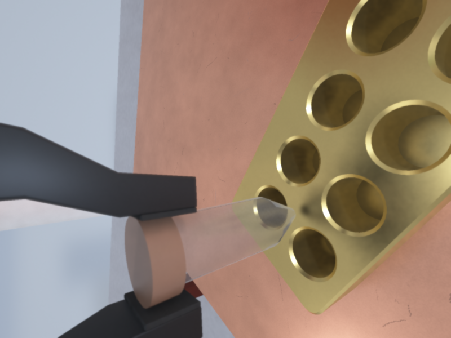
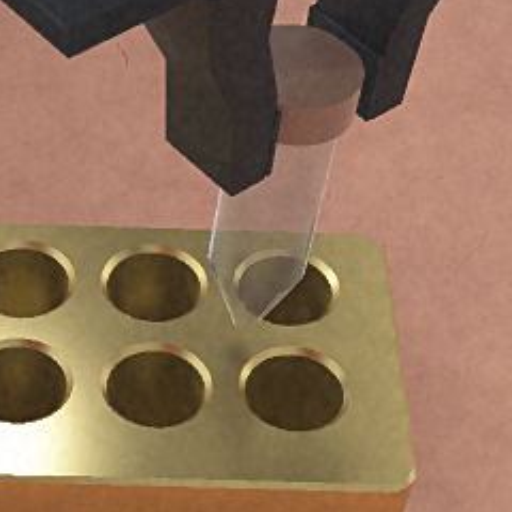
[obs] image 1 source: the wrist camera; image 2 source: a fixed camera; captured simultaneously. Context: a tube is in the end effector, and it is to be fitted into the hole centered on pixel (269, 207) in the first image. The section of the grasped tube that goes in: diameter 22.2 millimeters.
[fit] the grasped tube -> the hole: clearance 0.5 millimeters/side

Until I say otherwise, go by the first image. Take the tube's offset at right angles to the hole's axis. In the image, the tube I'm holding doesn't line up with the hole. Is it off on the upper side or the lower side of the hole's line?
lower
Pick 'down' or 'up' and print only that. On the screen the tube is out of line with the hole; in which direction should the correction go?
up
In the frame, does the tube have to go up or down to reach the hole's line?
It has to go up in the frame.
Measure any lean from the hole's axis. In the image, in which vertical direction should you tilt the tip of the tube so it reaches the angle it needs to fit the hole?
Down
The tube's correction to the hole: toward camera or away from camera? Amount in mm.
Away from camera, 18.7 mm.
